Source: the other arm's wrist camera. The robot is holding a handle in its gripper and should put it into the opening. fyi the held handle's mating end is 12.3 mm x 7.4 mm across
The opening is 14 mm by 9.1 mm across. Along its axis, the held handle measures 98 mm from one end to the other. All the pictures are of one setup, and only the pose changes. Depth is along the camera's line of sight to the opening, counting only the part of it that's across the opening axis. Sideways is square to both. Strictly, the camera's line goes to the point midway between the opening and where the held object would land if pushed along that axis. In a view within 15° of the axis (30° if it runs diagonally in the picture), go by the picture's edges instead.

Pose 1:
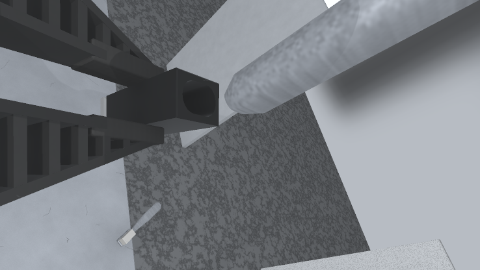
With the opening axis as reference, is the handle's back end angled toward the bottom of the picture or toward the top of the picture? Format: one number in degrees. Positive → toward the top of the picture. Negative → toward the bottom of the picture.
17

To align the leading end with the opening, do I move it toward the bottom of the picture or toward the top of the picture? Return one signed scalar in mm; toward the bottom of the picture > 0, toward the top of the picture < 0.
-3

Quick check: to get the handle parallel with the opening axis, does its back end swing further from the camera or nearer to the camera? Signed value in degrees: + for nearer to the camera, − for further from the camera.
7

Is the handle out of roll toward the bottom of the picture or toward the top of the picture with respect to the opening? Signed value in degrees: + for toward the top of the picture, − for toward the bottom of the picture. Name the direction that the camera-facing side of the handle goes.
4

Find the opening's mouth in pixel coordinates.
[200, 98]

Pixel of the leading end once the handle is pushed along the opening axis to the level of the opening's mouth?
[179, 115]

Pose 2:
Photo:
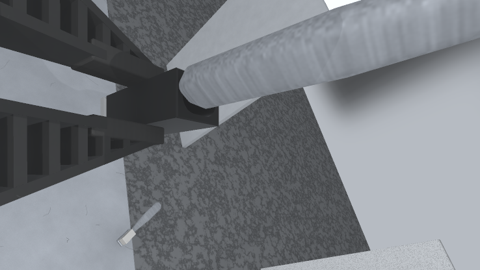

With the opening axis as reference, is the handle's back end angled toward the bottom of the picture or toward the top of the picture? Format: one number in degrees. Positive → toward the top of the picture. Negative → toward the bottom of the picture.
0

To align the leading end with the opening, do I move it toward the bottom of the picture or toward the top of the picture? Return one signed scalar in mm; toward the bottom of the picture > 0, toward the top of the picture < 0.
3

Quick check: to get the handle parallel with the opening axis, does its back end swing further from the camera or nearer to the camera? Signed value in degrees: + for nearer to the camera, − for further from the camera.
0

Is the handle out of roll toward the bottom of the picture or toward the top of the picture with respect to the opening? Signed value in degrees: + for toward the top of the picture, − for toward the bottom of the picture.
32

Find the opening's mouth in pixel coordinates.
[200, 98]

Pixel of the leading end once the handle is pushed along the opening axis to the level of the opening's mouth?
[187, 91]

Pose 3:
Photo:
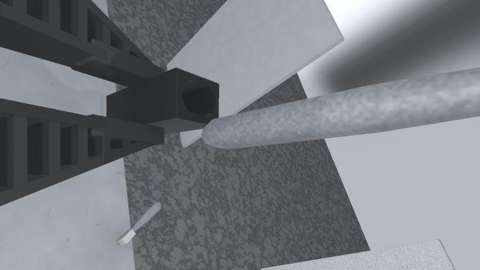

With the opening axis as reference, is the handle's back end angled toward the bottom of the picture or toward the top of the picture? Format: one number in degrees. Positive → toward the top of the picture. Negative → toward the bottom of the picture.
2

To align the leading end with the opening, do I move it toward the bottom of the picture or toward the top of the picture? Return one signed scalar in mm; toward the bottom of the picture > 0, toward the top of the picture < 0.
-10

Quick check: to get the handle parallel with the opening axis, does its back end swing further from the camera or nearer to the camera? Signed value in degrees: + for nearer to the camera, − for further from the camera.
1

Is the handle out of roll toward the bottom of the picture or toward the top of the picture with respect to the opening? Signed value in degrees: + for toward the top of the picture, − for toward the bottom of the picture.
0

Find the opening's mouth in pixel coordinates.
[200, 98]

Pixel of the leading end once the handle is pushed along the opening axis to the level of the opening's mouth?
[199, 137]

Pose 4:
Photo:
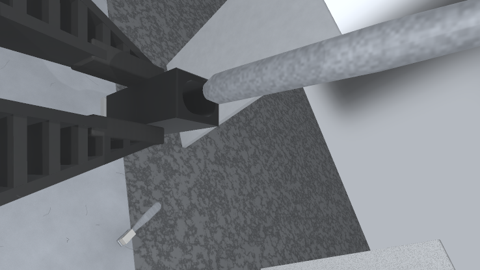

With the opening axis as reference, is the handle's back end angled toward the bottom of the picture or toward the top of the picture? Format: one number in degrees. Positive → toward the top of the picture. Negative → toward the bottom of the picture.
-1

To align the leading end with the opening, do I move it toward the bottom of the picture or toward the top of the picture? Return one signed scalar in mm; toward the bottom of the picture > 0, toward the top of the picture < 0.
1

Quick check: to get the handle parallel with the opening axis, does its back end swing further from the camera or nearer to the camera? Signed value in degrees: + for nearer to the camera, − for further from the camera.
0

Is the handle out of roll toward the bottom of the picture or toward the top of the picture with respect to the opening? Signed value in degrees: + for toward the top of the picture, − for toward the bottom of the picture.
-25

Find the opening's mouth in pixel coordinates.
[200, 98]

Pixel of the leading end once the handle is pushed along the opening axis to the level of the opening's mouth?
[197, 93]

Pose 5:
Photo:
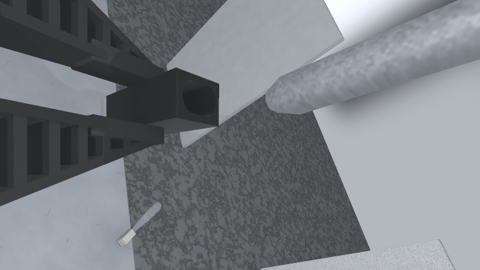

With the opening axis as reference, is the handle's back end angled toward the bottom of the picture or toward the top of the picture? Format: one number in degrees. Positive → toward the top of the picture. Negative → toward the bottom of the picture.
9

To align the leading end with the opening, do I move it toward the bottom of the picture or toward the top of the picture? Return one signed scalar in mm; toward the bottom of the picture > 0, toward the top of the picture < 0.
-5

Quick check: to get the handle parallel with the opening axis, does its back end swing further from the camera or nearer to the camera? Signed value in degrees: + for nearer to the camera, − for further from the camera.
3

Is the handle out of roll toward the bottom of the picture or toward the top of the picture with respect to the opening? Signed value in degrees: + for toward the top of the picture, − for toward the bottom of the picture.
2

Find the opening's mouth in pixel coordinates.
[200, 98]

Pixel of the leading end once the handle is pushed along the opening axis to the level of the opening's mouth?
[203, 116]

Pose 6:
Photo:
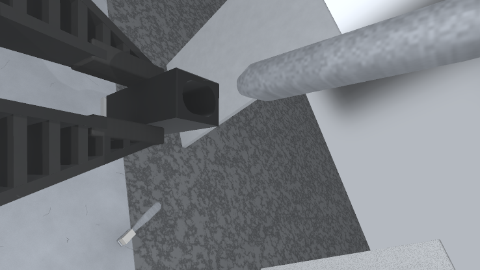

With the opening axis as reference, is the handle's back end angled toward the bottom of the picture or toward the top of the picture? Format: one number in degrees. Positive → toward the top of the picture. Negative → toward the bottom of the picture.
0

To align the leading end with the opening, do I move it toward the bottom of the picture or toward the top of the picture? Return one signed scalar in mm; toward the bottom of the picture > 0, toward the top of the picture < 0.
0

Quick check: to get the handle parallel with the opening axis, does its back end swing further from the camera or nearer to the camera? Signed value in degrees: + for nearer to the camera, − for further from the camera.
0

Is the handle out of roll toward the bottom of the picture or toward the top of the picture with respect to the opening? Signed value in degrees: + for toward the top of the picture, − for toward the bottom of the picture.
0

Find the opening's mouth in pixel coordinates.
[200, 98]

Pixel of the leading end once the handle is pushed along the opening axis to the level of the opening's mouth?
[200, 98]

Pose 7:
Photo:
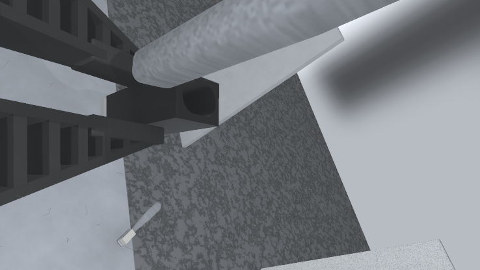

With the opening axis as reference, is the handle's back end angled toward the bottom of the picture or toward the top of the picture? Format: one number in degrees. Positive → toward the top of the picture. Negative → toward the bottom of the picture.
1

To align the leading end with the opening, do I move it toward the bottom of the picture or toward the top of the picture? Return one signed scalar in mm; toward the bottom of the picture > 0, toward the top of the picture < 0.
10

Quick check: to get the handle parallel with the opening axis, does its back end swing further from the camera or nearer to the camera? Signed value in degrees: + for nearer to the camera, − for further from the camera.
0

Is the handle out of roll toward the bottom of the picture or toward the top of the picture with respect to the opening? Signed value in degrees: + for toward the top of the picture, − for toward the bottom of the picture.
-2

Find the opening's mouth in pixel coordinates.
[200, 98]

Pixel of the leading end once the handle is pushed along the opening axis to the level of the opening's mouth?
[144, 74]

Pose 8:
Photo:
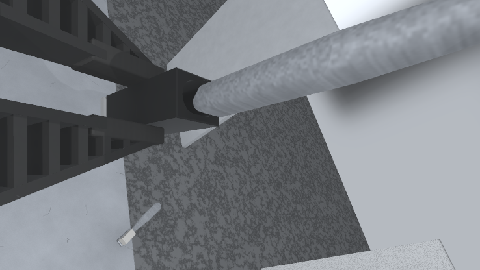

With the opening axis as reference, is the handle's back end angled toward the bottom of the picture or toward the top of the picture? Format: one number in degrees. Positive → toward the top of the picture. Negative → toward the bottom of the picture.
3

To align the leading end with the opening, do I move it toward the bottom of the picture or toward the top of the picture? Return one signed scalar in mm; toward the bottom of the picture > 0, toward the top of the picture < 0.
-2

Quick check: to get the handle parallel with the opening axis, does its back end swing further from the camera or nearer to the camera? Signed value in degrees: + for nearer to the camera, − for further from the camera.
-3

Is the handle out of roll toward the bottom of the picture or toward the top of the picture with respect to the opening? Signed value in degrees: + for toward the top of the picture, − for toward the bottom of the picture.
5

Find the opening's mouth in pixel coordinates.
[200, 98]

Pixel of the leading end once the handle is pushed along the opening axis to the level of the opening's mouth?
[201, 104]
